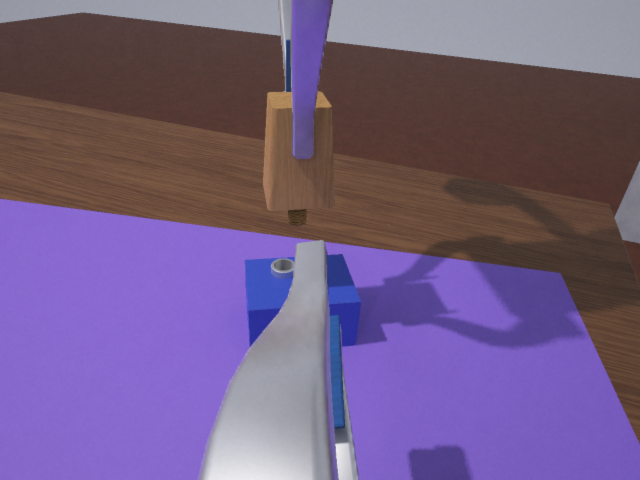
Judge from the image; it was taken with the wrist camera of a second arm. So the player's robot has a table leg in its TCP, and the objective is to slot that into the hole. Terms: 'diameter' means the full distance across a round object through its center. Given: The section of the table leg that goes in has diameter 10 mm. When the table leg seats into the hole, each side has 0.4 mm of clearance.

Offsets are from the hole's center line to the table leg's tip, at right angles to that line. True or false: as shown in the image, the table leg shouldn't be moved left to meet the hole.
False

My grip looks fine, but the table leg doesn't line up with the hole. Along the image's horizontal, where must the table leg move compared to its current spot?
To the left of it.

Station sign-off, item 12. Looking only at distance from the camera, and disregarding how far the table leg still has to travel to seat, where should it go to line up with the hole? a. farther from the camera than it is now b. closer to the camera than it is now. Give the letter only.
a

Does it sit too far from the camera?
No.

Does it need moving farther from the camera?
Yes.
